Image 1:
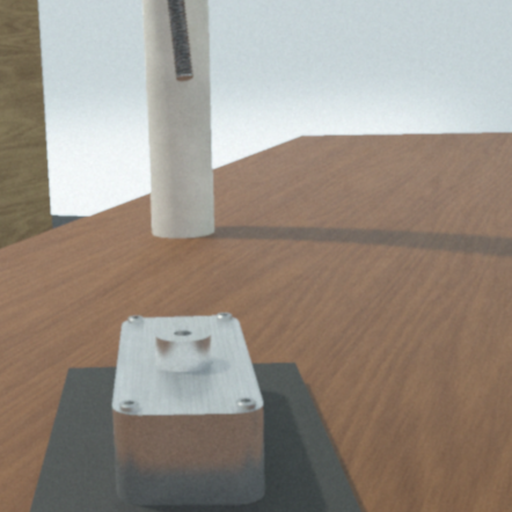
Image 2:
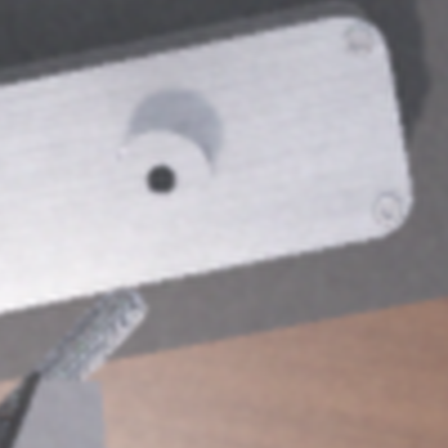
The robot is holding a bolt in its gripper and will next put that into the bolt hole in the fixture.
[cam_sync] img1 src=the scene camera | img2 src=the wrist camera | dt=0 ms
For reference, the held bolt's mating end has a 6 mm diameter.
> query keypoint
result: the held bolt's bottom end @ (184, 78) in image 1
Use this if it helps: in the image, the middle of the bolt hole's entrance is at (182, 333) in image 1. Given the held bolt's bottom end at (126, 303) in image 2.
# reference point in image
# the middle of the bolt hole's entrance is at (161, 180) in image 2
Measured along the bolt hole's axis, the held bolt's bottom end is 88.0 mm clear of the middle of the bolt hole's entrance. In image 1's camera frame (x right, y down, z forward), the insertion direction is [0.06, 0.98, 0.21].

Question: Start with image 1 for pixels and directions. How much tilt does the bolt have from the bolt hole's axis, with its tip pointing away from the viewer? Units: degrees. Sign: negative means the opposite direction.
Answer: -21

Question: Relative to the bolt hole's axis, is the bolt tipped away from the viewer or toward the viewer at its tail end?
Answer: Away

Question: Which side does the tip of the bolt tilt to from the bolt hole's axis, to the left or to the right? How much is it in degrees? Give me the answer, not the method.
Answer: Right, 4°

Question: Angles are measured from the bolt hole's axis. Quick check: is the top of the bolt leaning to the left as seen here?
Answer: Yes.
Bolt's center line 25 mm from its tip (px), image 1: (176, 7)
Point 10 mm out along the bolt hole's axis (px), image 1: (181, 305)
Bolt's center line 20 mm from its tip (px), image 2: (63, 370)
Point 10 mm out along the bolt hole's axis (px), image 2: (158, 192)
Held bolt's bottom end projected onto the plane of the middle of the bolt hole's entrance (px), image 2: (163, 162)
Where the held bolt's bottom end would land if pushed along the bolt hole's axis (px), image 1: (193, 333)

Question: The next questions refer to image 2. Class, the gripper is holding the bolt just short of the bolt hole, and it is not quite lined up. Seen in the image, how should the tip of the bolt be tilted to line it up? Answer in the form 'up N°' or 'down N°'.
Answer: down 8°
